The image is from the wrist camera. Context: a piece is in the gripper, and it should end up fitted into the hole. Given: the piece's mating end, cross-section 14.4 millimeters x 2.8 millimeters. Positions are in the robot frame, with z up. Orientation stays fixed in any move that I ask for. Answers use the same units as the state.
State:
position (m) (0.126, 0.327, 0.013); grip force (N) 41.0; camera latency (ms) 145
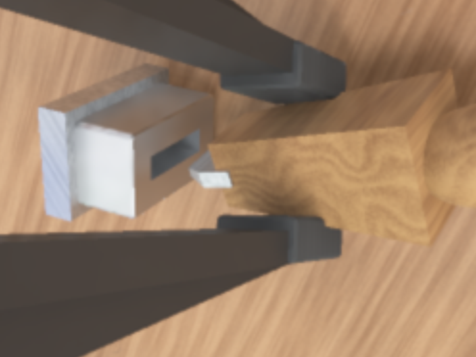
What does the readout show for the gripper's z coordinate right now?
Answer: 0.013
